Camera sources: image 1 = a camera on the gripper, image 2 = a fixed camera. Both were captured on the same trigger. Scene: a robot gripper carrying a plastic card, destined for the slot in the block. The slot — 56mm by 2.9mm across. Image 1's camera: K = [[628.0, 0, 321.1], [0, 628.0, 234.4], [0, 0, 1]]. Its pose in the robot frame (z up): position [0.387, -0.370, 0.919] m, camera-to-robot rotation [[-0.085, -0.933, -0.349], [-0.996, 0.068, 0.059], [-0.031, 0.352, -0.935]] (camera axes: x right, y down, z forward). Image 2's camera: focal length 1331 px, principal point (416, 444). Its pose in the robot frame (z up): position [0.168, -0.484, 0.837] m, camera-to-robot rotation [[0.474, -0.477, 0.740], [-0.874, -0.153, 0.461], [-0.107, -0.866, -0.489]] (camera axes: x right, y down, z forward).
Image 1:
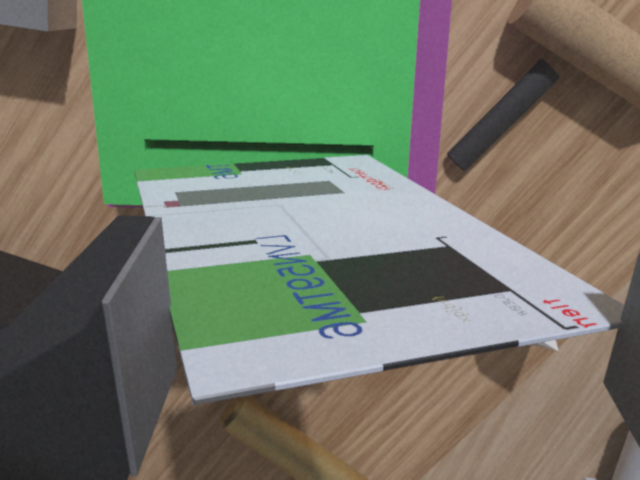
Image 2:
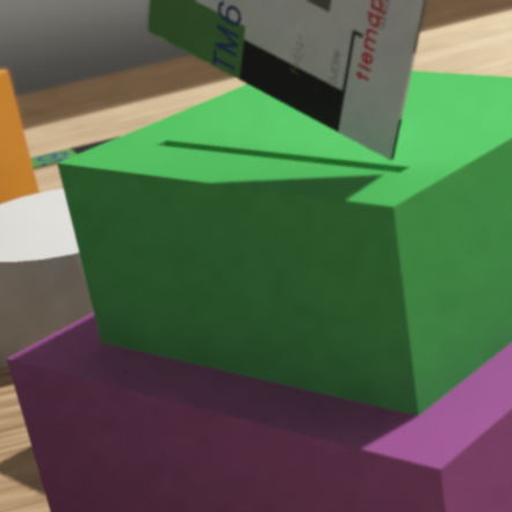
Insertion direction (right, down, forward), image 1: [0.03, -0.35, 0.94]
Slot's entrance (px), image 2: (275, 155)
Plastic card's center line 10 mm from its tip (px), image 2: (273, 38)
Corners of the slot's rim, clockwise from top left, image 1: (144, 139), (373, 145), (373, 156), (145, 150)
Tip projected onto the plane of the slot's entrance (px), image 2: (276, 157)
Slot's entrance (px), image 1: (258, 147)
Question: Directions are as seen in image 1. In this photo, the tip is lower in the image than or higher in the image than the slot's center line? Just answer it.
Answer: Lower
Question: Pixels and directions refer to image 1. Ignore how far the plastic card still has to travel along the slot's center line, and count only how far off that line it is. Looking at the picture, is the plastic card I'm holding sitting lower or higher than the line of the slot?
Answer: lower
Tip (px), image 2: (266, 93)
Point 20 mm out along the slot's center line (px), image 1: (246, 168)
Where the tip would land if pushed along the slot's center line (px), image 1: (263, 152)
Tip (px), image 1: (257, 163)
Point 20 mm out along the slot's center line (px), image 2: (256, 40)
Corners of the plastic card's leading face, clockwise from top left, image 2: (153, 34), (156, 33), (386, 156), (383, 157)
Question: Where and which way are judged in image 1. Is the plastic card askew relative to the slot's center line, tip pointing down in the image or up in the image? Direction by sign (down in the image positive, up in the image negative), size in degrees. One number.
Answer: 0
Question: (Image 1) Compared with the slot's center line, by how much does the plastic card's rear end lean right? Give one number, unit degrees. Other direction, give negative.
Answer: 21
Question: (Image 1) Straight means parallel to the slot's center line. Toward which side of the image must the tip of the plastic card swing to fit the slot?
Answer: Right
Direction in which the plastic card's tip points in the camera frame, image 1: [-0.33, -0.34, 0.88]
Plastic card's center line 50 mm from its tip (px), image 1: (332, 239)
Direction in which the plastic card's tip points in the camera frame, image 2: [-0.19, 0.74, 0.65]
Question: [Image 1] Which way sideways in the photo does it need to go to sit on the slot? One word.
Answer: left
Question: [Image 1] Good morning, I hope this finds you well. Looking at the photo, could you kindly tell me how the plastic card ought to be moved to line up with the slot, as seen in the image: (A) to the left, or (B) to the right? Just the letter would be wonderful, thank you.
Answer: A
